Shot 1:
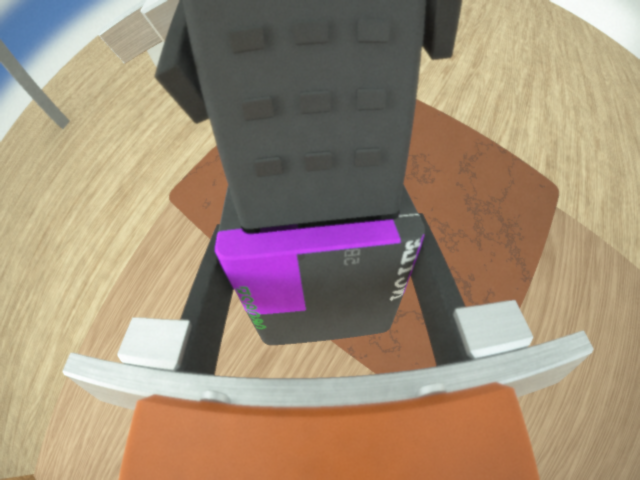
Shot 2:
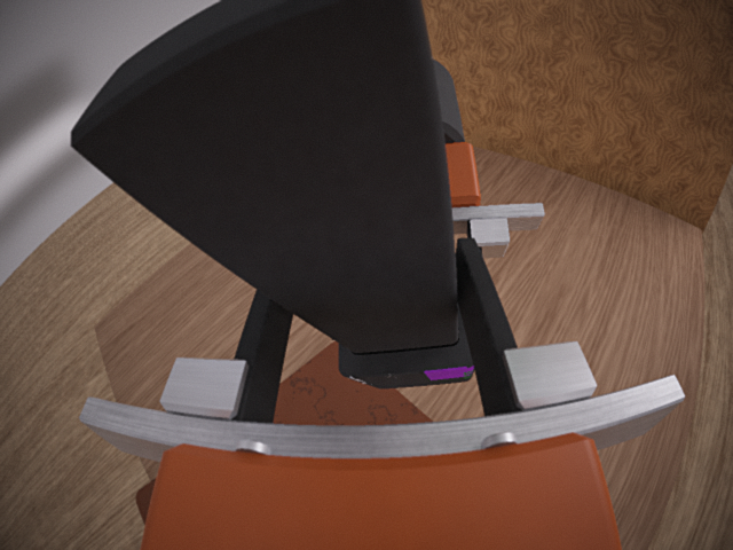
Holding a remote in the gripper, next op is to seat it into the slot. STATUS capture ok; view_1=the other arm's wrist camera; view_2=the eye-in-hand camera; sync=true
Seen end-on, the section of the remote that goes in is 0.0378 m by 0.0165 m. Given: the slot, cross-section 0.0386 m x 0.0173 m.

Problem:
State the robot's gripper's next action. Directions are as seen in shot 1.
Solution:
It's lined up and straight, so push it straight in.
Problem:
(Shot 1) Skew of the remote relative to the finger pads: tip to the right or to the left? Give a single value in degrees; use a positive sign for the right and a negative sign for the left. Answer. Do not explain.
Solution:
-11.7
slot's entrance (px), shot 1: (318, 202)
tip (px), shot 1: (318, 200)
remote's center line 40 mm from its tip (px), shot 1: (307, 32)
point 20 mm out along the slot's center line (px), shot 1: (314, 130)
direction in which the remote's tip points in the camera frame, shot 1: [0.04, 0.67, 0.75]
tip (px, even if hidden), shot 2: (402, 326)
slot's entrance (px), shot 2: (402, 327)
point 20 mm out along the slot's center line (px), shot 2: (391, 310)
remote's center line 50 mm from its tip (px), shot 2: (363, 265)
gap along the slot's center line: 0.7 mm
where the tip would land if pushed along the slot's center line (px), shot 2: (402, 327)
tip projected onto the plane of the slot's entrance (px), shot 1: (318, 202)
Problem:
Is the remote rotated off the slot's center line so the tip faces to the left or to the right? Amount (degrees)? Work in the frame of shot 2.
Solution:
left, 0.2 degrees
